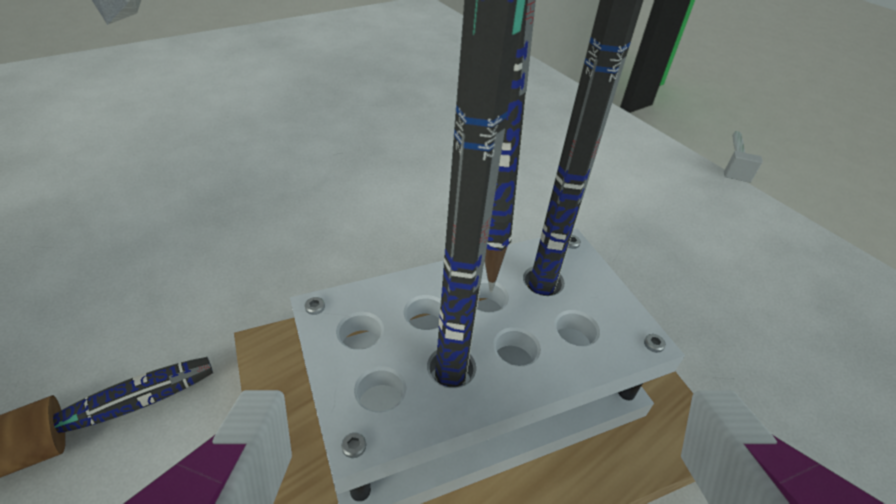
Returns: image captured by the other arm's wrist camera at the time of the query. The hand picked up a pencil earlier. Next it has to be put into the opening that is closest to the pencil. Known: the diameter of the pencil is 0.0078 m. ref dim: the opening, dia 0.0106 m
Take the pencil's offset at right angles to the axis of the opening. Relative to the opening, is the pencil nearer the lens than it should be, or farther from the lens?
Nearer

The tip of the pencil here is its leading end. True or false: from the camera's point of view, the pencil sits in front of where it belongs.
True

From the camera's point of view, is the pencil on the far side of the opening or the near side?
The near side

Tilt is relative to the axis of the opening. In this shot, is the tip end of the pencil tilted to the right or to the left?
It's tilted to the right.

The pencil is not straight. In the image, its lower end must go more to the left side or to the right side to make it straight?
left

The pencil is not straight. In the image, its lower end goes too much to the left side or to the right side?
right

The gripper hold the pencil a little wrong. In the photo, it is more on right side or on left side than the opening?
Right side

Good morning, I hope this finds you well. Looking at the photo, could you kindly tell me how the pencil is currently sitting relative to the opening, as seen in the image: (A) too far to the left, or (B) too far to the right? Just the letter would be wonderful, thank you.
B

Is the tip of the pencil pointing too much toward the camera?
Yes

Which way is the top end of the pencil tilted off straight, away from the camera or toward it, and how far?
Away from the camera, 3.0 degrees
